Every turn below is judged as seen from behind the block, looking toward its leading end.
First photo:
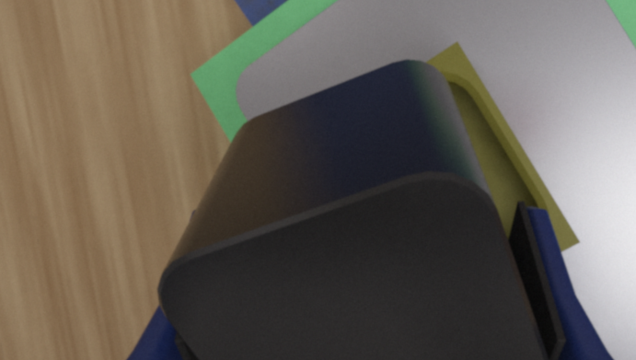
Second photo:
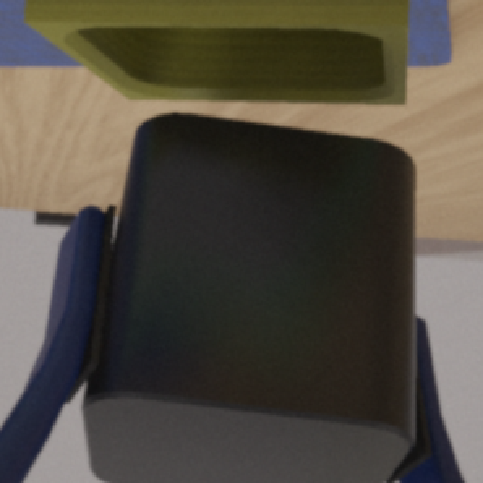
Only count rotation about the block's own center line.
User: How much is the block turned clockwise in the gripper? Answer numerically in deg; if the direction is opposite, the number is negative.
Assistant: -22.0

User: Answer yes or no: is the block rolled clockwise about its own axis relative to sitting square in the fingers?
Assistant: no

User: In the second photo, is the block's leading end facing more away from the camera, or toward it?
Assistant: away
